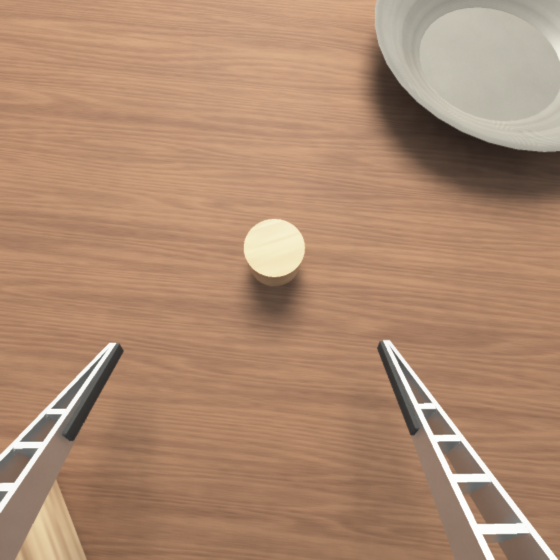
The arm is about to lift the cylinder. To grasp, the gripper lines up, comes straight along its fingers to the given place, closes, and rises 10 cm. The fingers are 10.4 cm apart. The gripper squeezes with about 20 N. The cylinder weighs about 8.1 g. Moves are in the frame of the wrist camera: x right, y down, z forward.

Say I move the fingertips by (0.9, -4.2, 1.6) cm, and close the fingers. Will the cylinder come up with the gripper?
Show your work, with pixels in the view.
Open fingertips: (162, 247) and (384, 246)
Their height above the table: 1.9 cm
Way in: clear.
The fingers overlap it by 0.7 cm from their tips.
Width at the pads: 2.7 cm
Once gripped, the pads press on it head-on.
Weight: about 8.1 g
Center of mass: (274, 254)
The pads can hold that.
Answer: Yes.

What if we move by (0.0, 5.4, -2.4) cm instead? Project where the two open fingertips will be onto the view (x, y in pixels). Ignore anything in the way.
(73, 542) and (407, 534)

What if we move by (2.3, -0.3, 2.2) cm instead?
(197, 328) and (407, 327)

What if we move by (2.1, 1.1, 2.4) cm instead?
(194, 357) and (402, 355)

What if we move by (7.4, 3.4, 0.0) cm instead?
(305, 430) and (558, 426)

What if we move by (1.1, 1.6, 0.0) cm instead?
(150, 386) and (404, 383)
